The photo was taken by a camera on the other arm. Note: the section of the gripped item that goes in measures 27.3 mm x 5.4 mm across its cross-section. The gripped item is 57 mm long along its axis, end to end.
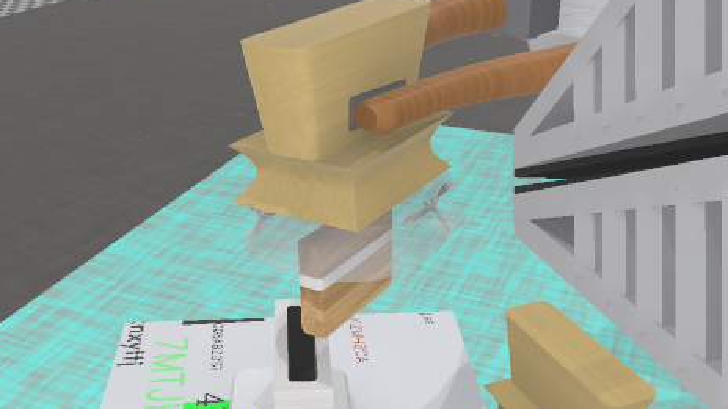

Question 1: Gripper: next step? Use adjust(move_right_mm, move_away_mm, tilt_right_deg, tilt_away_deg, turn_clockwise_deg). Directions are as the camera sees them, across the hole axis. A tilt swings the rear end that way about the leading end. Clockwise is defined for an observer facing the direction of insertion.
adjust(-9.8, -2.5, 1, -2, -36)
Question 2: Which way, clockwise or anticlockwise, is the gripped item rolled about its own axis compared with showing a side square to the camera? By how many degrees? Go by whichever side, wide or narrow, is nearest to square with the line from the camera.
32 deg clockwise
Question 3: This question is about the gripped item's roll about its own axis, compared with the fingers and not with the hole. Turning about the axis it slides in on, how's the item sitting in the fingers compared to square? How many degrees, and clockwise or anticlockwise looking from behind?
8 degrees anticlockwise
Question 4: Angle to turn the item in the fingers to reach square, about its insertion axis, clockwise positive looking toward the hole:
+8°
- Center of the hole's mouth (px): (301, 340)
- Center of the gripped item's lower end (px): (349, 307)
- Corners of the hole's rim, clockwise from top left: (286, 305), (313, 304), (318, 381), (288, 382)
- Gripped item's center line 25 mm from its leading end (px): (346, 192)
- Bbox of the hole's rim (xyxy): [286, 304, 318, 382]
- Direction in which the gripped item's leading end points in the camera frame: [0.05, 0.90, 0.44]
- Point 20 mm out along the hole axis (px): (298, 254)
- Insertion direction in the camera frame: [0.04, 0.88, 0.47]
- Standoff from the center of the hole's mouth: 6.3 mm
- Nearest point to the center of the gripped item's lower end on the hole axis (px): (300, 314)
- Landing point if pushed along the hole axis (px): (349, 333)
